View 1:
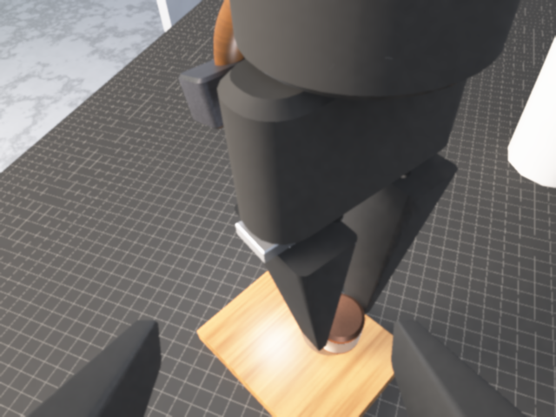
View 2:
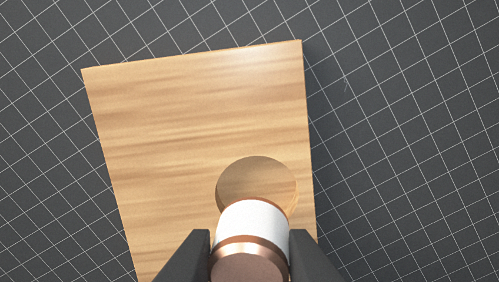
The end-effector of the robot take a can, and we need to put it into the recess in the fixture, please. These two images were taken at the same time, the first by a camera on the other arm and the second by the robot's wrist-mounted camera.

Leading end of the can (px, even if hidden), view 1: [336, 331]
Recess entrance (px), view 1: [329, 328]
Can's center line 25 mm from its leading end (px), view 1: [339, 318]
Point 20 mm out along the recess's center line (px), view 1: [330, 312]
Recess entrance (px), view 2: [256, 195]
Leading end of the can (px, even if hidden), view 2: [254, 222]
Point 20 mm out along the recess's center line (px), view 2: [258, 220]
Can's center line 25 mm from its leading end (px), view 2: [247, 270]
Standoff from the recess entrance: 8.9 mm
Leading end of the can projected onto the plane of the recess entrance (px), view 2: [254, 211]
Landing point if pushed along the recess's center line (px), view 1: [336, 338]
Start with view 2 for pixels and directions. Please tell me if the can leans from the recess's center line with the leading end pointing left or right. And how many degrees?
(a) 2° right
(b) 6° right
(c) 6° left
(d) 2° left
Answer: b
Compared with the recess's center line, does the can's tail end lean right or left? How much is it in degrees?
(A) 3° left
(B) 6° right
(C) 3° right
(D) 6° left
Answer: D
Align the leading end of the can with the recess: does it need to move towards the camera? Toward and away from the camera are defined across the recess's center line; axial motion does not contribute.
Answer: Yes
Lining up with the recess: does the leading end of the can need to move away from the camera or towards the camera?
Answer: Towards
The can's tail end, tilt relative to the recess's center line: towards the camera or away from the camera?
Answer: Away
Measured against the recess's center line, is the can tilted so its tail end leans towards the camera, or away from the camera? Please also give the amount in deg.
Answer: Away, 8°
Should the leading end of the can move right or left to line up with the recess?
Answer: Right
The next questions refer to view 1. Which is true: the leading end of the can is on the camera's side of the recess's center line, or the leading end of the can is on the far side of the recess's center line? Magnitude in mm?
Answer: Camera's side, 5.8 mm
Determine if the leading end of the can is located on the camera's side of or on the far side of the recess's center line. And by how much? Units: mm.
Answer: Camera's side, 5.8 mm
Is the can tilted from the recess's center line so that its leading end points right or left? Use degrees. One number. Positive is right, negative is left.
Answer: -2
